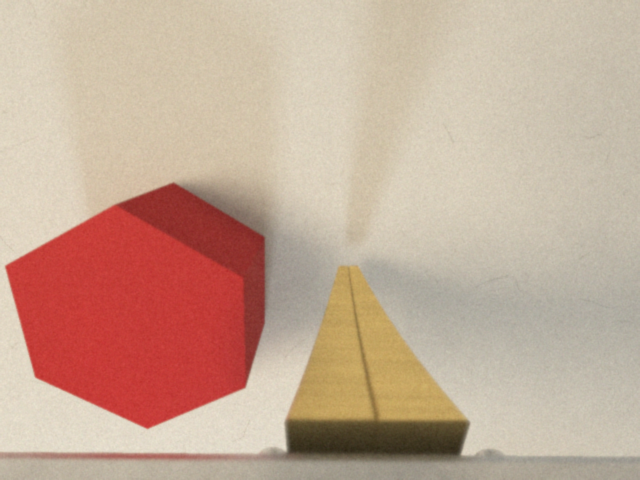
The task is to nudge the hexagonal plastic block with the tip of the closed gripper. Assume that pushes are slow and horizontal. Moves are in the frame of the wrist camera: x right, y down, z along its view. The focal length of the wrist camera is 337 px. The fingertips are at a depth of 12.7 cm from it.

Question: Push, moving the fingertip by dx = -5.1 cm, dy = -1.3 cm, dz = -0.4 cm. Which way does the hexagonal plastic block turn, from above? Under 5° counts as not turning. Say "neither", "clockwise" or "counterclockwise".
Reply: counterclockwise
